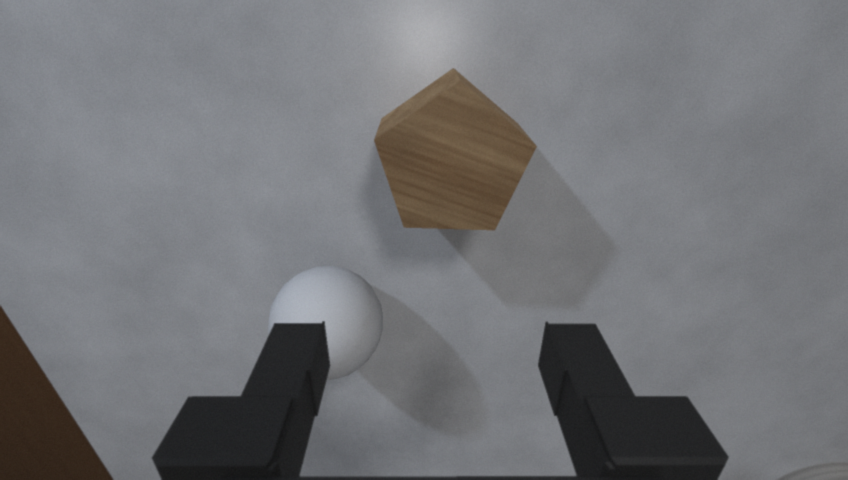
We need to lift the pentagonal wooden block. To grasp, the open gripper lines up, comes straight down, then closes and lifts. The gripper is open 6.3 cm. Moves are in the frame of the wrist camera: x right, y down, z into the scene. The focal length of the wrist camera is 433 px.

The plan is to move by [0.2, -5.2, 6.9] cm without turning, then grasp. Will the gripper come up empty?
No

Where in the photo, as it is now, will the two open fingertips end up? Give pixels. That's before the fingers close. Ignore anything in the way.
[365, 193] and [504, 194]

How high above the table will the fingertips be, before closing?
1.3 cm

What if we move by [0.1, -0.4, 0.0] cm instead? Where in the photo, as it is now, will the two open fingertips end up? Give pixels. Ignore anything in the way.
[332, 329] and [546, 330]

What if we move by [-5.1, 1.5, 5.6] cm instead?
[235, 346] and [384, 346]
